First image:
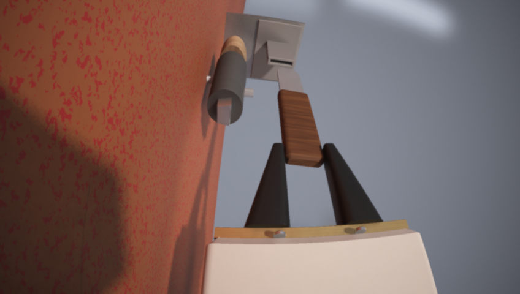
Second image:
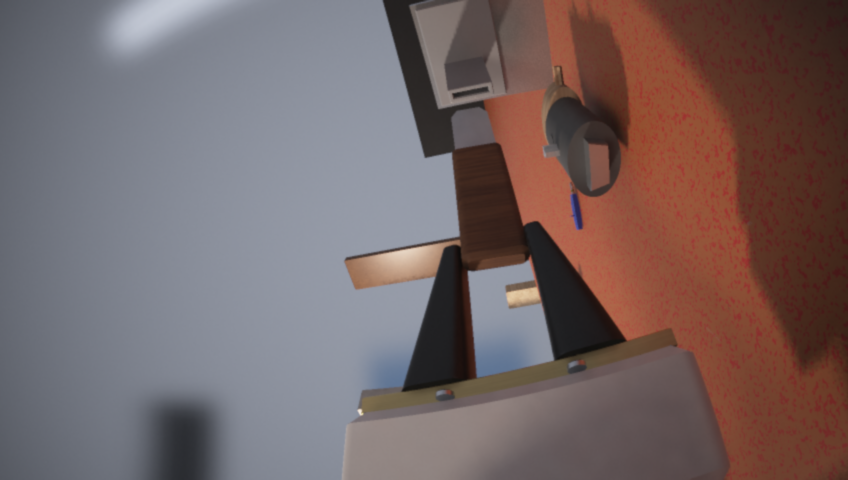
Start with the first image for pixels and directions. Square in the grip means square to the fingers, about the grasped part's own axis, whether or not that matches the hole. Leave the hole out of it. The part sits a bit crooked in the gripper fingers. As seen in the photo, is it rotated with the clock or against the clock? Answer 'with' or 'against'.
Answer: with
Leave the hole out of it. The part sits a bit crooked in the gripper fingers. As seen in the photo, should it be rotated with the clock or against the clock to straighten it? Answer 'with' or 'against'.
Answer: against
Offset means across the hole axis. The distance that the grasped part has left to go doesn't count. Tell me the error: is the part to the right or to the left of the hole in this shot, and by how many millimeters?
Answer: To the right, 4 millimeters
